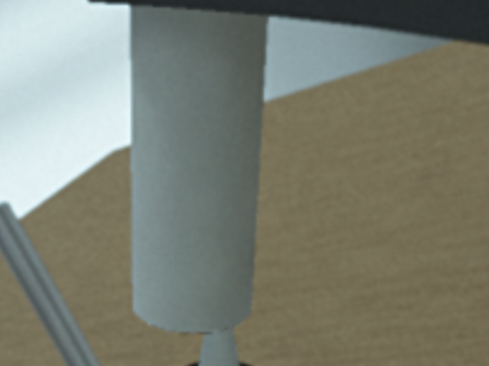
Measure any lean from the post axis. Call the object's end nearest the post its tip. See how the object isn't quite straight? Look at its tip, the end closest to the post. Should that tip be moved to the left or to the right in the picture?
Right
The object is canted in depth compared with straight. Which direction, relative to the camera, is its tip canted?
Away from the camera
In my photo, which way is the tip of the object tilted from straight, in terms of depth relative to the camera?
Away from the camera
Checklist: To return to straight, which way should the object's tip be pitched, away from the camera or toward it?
The tip should be pitched 9° toward the camera.
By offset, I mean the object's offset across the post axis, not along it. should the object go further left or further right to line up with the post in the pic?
further right
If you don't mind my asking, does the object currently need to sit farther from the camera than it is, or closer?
closer
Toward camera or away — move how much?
3 mm toward the camera.
